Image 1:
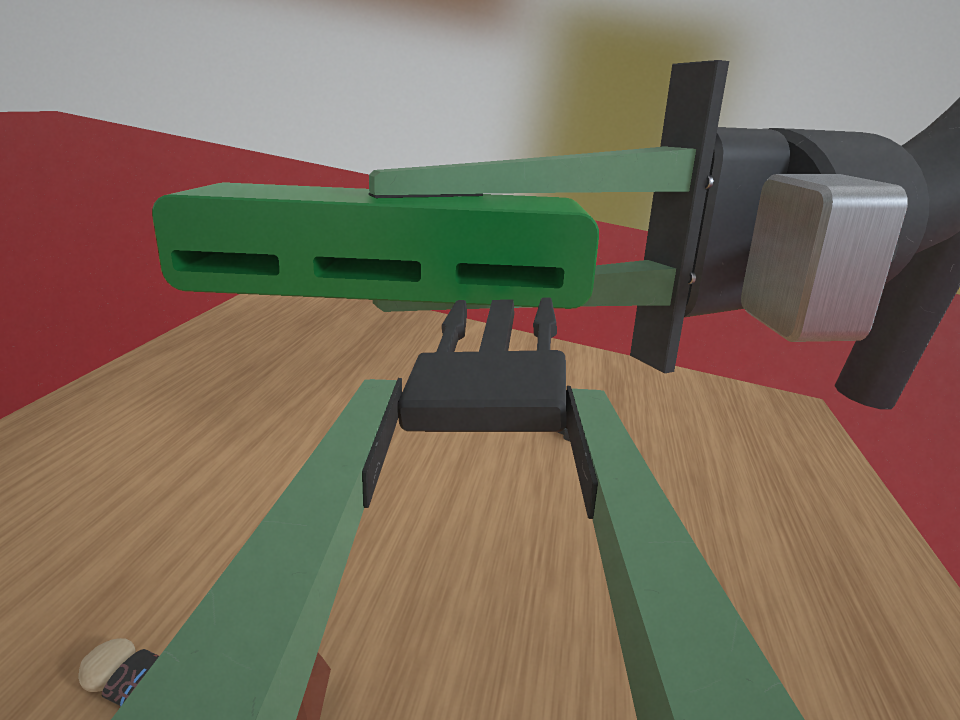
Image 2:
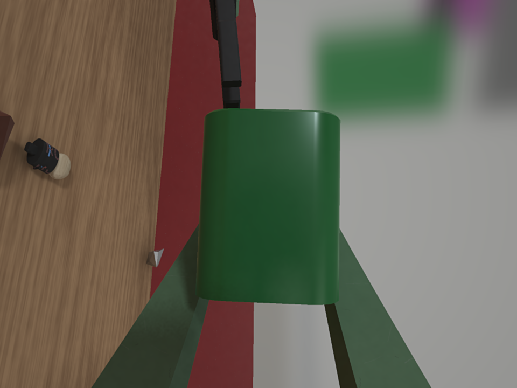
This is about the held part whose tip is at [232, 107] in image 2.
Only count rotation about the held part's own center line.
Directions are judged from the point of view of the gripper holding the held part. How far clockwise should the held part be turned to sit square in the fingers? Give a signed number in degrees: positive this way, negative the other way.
+7
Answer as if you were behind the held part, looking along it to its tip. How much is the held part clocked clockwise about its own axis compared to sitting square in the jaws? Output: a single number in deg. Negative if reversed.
-7
